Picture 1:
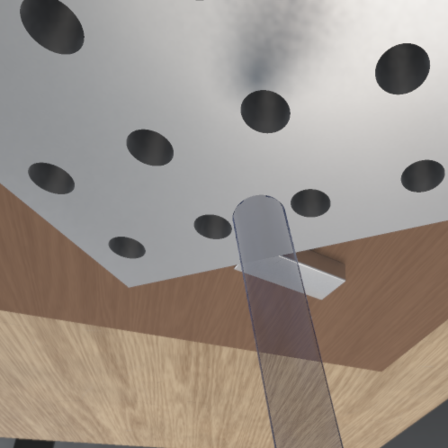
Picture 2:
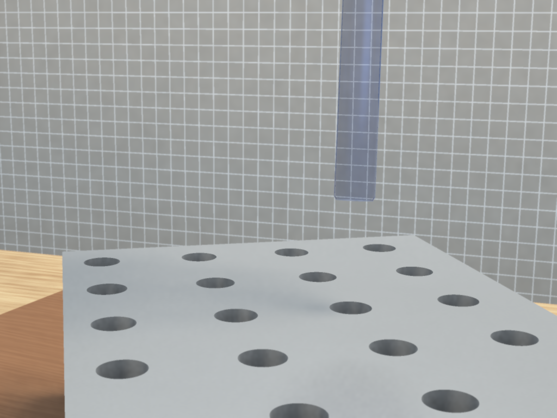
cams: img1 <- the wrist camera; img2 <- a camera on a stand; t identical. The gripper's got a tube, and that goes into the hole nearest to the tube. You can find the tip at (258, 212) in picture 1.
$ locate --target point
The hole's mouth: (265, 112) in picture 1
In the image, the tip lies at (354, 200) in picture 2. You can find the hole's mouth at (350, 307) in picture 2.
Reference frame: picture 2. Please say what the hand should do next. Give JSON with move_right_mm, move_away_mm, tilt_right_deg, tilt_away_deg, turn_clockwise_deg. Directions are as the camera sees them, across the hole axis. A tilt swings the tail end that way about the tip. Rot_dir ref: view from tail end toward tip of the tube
{"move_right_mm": -0.2, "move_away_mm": 0.0, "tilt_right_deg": -1, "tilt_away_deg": -13, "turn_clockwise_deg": 0}
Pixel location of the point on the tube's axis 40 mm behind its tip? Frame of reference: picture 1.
(296, 392)
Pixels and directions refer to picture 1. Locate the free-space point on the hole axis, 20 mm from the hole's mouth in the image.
(260, 176)
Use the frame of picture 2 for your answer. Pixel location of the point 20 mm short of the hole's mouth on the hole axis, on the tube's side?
(352, 235)
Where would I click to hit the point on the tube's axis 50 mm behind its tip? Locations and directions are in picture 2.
(362, 12)
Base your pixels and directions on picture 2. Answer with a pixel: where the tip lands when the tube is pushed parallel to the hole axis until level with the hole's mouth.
(351, 307)
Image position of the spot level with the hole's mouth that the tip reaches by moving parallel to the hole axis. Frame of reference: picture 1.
(265, 113)
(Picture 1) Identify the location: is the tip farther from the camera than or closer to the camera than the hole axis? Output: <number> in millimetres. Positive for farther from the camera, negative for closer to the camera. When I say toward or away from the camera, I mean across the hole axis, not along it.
0.2
